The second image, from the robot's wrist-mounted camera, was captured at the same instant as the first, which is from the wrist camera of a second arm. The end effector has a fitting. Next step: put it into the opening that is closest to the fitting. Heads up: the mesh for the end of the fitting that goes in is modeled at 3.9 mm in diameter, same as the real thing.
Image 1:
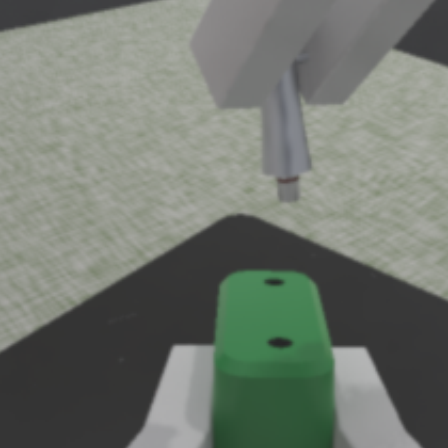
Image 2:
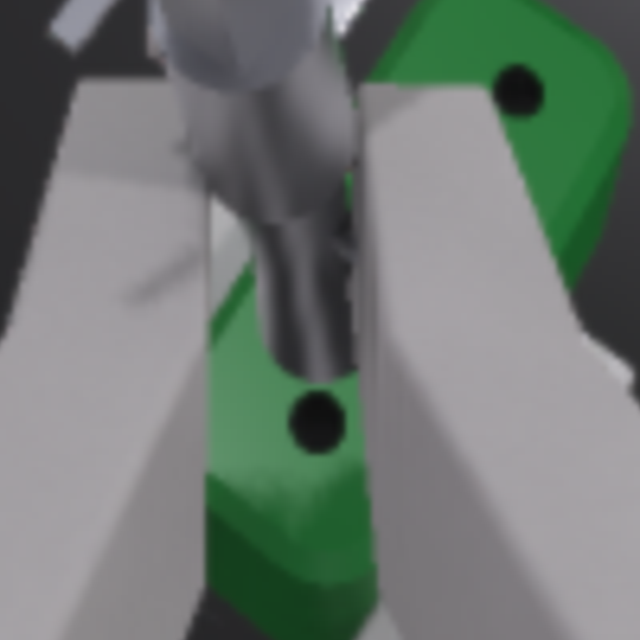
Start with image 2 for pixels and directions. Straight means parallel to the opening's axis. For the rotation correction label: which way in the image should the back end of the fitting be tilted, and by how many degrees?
Right, 7°
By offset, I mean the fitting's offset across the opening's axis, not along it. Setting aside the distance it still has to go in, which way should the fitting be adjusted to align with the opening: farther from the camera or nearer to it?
Farther
